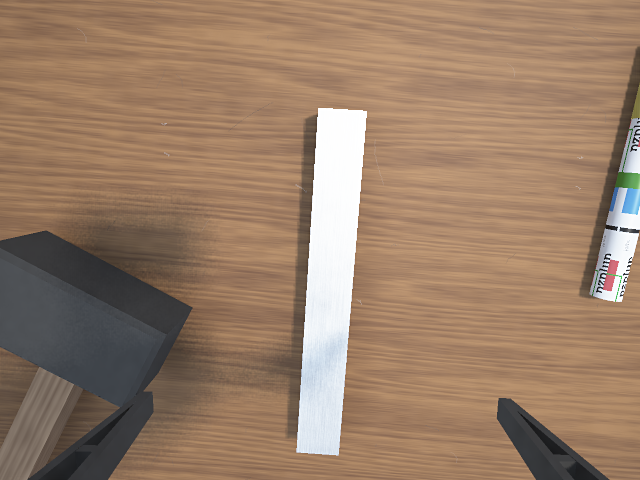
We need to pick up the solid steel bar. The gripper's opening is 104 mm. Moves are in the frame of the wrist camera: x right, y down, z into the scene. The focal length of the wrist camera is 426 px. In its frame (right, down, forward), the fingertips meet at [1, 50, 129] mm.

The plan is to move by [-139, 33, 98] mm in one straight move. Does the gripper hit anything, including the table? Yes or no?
No

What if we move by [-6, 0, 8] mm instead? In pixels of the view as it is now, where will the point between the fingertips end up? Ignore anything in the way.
[306, 394]

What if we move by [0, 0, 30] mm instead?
[323, 374]

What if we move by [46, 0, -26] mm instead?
[517, 446]

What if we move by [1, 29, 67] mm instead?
[324, 411]
